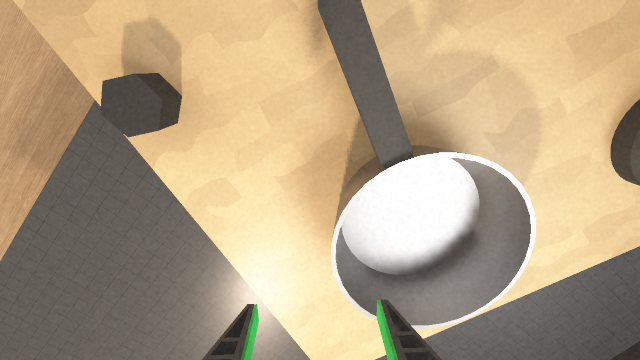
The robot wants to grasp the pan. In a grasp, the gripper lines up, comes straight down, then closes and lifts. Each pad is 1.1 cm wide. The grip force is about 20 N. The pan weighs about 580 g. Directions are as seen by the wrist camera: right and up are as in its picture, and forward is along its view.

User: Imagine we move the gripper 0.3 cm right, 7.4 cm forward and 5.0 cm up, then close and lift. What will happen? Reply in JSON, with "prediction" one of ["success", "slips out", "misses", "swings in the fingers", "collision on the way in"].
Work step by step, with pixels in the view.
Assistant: Open fingertips: [281, 204] and [361, 202]
Their height above the table: 3.0 cm
Way in: clear.
The fingers overlap it by 2.6 cm from their tips.
Width at the pads: 1.0 cm
Once gripped, the pads press on it about 25° from head-on.
Weight: about 580 g
Center of mass: [413, 220], 6.6 cm horizontally from the middle of where it's gripped
That's more twist than the pads can resist.
Answer: {"prediction": "swings in the fingers"}

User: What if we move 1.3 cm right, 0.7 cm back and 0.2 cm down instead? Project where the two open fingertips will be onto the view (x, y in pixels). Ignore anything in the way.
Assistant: [280, 323] and [404, 318]

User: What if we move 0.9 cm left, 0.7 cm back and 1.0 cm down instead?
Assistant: [238, 339] and [362, 334]
